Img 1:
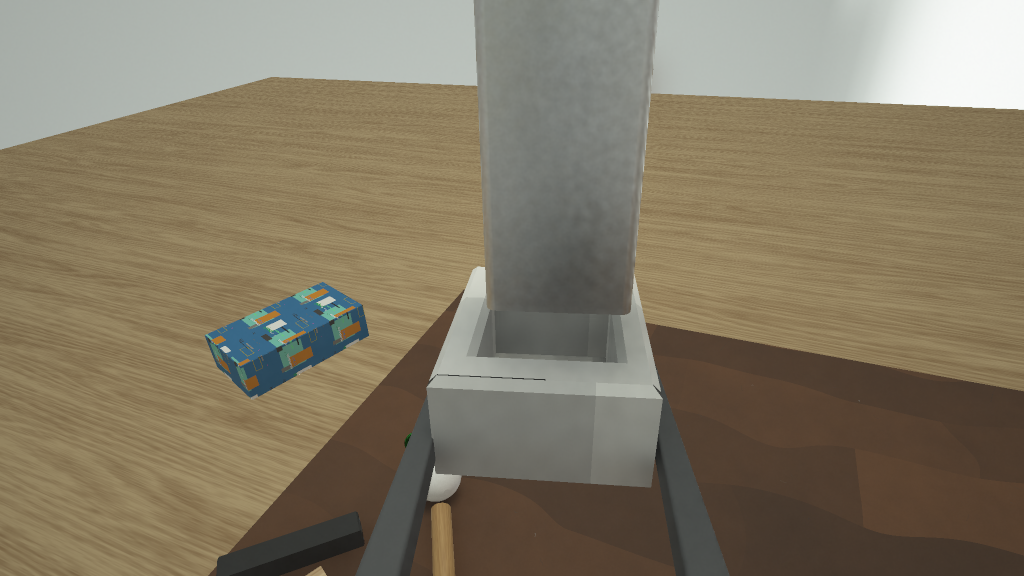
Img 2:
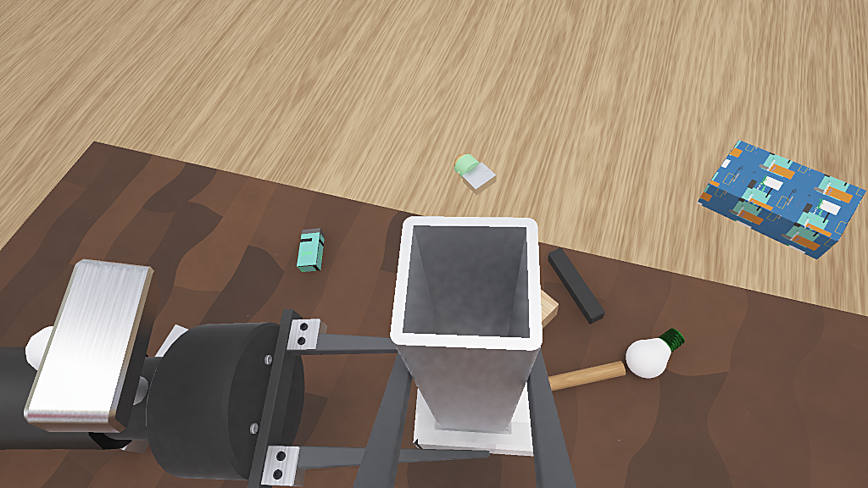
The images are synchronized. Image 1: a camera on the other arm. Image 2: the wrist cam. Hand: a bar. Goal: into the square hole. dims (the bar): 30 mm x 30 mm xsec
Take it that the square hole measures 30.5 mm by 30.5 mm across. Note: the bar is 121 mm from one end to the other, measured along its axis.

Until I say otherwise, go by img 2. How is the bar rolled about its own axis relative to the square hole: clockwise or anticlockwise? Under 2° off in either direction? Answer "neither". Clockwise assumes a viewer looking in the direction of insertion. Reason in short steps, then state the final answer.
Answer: Across its tip, its midline runs from [439, 391] to [508, 394]
Matched to the square hole, that would run from [439, 391] to [508, 394]
So it's rolled about 0°
Final answer: neither
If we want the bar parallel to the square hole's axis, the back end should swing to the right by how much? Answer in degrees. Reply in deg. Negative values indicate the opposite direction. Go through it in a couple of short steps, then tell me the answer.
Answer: Tip at [473, 392]
50 mm back along its center line: [471, 363]
If it were straight, that would be at [473, 363]
The difference has a component of 1.4 px to the left
At about 2.92 px/mm, that's 1.4 / 2.92 = 0.5 mm
Its back end leans asin(0.5 / 50) = 1° that way, so its tip points to the right
Final answer: 1
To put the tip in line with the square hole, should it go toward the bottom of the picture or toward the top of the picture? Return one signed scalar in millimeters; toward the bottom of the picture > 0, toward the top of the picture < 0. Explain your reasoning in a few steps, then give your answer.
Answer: Tip at [473, 392], square hole at [473, 392]
Gap along the axis ≈ 10.4 mm
Pushed straight in, it lands at [473, 397]
Its miss has a component of 4.9 px toward the bottom of the picture
Scale that way ≈ 2.25 px/mm
Offset = 4.9 / 2.25 = 2.2 mm
Final answer: -2.2
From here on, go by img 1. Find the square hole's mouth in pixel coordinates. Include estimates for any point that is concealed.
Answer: [549, 319]
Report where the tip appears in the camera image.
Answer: [559, 280]
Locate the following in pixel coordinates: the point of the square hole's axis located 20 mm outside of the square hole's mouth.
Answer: [550, 241]
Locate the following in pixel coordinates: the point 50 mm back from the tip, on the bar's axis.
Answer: [565, 41]
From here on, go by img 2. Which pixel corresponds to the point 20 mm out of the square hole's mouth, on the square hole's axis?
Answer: [473, 383]
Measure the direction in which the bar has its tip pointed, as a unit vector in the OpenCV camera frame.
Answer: [0.09, 0.47, 0.88]
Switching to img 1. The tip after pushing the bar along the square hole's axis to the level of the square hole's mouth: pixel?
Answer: [558, 320]
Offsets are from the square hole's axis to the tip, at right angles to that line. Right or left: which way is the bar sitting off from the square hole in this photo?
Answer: right
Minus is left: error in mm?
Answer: 2.2 mm
